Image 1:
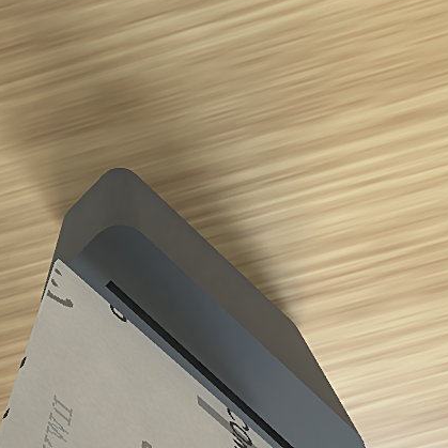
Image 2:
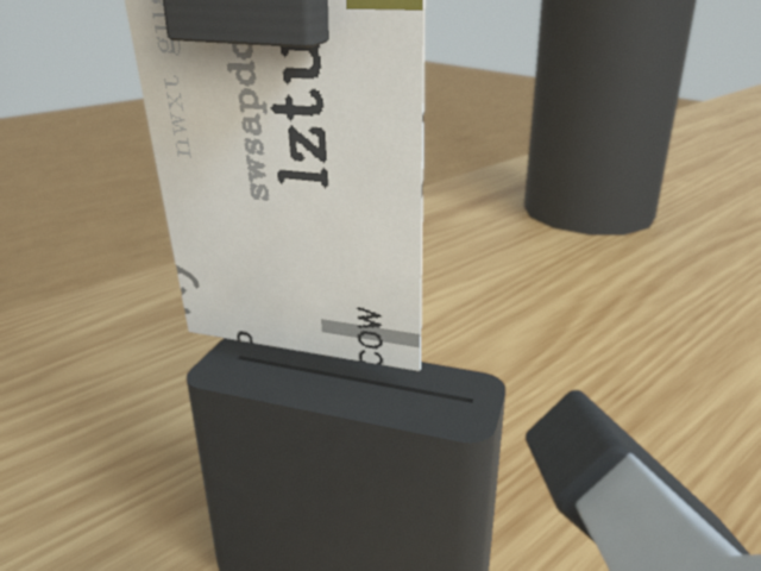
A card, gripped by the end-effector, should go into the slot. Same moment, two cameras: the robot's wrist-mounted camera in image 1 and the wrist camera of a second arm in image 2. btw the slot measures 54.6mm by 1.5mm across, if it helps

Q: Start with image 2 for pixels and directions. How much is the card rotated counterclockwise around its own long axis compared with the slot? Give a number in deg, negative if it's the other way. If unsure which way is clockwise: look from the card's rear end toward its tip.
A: 0.8
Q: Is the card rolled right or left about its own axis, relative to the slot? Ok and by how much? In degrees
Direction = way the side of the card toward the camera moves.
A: 0.8° right
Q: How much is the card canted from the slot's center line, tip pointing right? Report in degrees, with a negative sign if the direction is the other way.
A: 1.1
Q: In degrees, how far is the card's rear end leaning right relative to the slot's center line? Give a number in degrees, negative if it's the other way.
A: -1.1
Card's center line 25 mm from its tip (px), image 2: (289, 246)
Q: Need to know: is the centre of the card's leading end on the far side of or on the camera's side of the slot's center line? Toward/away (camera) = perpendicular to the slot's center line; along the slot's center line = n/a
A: Far side
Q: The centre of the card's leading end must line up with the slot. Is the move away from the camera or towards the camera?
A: Towards
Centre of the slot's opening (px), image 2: (349, 378)
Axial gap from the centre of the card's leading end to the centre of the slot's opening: 5.9 mm
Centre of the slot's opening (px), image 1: (213, 379)
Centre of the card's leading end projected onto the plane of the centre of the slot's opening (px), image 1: (167, 346)
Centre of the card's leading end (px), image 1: (169, 359)
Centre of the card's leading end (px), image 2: (299, 349)
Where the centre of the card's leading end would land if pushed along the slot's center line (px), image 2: (301, 372)
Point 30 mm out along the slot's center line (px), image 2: (344, 251)
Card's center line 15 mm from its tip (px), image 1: (172, 401)
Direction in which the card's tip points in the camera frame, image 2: [0.02, 0.87, 0.49]
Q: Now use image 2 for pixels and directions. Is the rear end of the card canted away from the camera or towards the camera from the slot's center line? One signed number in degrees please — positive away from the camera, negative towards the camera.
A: -2.7
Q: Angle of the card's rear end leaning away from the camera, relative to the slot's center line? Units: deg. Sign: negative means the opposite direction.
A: -2.7
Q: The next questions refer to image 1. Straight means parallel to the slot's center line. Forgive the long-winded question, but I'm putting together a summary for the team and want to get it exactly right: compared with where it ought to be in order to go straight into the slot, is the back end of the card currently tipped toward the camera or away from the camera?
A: Away
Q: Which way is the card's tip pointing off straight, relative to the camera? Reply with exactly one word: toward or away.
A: toward
